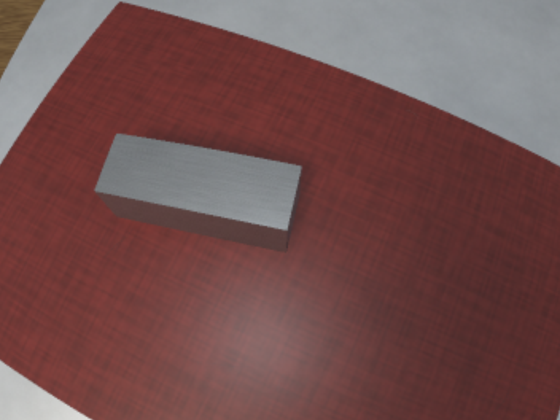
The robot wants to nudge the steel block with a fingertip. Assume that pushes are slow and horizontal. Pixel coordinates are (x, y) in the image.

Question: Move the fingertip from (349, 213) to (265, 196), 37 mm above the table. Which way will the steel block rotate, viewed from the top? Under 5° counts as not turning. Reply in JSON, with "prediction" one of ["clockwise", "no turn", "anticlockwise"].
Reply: {"prediction": "no turn"}
